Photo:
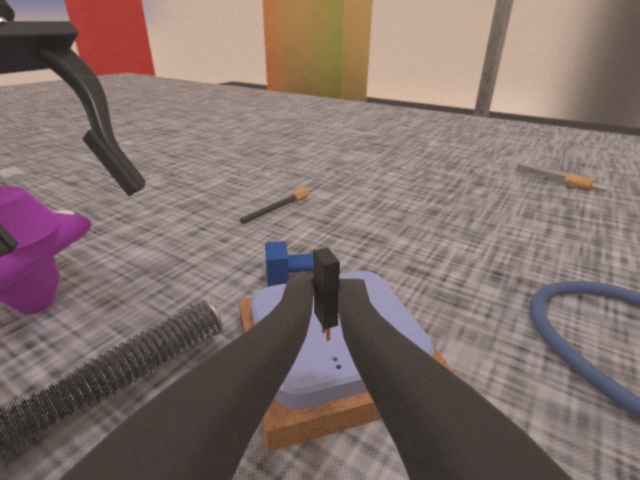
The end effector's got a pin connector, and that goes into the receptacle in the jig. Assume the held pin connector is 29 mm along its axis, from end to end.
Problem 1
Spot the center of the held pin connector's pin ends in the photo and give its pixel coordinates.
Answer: (325, 335)

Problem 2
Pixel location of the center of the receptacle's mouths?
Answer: (337, 362)

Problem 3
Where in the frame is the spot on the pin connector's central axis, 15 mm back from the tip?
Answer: (326, 296)

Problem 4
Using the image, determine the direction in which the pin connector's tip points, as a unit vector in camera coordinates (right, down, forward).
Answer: [0.00, 0.87, 0.49]

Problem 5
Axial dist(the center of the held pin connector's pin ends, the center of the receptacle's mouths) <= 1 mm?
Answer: No

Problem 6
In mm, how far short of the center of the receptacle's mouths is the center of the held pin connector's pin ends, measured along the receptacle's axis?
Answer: 18 mm

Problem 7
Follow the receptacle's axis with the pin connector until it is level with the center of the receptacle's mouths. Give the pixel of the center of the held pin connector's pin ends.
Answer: (324, 376)

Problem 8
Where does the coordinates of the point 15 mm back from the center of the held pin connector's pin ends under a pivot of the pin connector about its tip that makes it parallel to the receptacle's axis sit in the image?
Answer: (326, 296)

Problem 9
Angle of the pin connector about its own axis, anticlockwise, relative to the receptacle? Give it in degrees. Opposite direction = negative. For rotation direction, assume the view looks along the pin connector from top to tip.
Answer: 4

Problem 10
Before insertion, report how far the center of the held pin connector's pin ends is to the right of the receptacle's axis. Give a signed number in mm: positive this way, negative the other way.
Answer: -4

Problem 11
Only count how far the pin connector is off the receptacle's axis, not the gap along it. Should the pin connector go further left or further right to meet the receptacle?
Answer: right

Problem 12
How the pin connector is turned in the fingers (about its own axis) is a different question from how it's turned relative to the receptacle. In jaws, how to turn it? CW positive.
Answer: +23°

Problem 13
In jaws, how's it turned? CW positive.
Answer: -23°

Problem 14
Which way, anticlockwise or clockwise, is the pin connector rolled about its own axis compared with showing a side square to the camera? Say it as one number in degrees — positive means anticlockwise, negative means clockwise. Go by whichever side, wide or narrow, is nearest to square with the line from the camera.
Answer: 23

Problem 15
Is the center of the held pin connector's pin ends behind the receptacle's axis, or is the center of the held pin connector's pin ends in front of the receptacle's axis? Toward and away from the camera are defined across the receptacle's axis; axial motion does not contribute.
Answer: In front

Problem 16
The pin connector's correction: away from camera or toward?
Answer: Away from the camera.

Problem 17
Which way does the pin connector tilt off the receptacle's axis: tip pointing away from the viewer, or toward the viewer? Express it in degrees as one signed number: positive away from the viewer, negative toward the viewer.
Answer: 0

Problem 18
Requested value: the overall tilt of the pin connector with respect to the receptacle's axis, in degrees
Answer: 1
